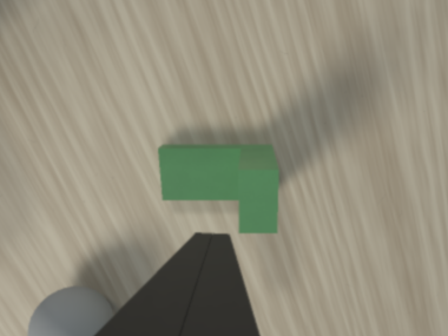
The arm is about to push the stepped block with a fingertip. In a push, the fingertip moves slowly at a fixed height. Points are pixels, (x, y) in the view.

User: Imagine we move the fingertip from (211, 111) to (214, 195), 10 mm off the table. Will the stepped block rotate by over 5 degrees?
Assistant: Yes
